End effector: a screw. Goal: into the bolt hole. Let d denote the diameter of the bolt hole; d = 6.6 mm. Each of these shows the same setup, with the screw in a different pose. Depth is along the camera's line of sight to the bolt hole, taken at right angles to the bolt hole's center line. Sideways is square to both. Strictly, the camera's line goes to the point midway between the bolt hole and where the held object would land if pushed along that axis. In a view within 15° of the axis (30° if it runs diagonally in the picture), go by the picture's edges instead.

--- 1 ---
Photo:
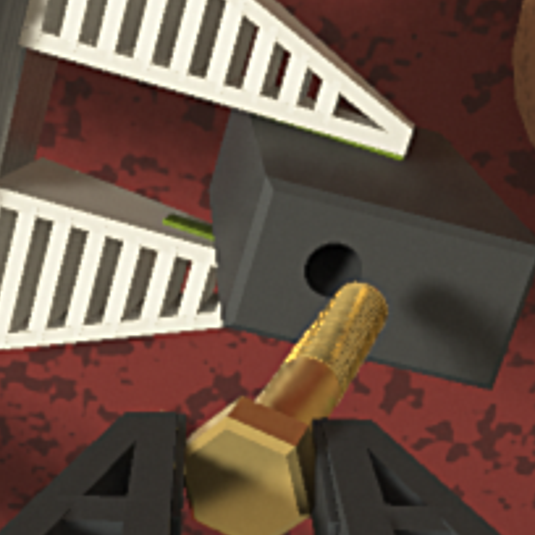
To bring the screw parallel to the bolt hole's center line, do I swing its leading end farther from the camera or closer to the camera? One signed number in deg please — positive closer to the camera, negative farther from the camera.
9.5
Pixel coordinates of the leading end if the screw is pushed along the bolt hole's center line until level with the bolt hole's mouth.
(345, 270)

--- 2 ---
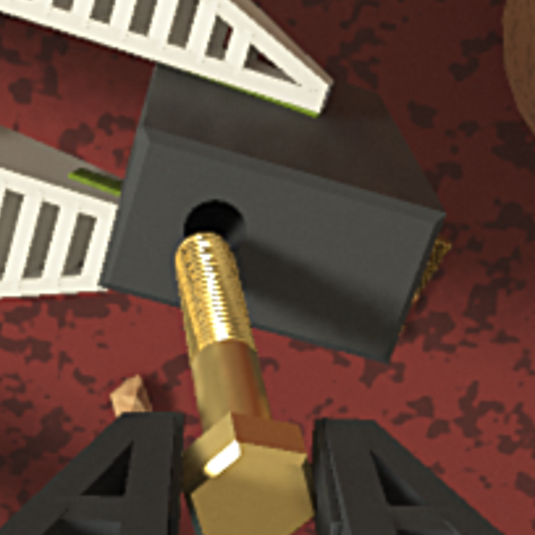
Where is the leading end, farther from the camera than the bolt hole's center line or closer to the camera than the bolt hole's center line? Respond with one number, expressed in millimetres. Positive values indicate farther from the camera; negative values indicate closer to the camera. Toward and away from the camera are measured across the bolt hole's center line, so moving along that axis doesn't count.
1.8
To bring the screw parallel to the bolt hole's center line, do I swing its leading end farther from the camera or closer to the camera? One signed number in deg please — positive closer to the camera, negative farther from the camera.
-6.2
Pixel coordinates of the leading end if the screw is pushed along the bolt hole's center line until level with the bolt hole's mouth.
(204, 245)

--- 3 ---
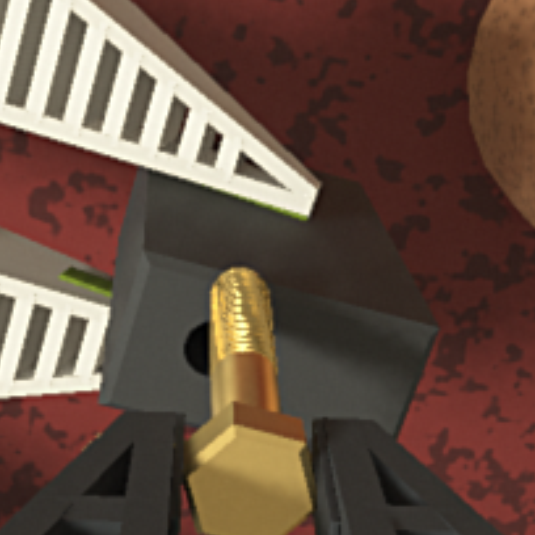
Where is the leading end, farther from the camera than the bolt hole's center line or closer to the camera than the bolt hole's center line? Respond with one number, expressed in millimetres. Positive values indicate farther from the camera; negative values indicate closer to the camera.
-6.3
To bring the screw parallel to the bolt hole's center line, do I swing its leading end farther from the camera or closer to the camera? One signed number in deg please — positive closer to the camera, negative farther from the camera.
0.4
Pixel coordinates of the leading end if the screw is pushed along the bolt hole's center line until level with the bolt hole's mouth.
(239, 290)

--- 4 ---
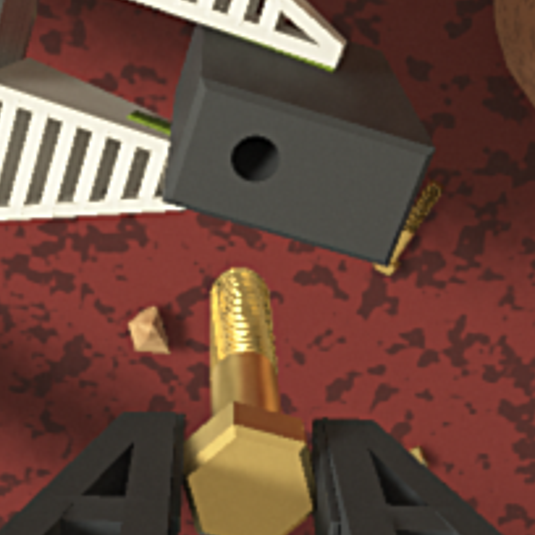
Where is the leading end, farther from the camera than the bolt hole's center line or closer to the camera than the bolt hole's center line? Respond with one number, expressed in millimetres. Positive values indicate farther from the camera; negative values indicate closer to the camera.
1.3
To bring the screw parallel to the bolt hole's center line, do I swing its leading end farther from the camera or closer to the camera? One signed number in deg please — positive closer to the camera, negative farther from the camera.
3.7
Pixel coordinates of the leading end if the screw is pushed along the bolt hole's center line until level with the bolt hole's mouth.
(234, 169)
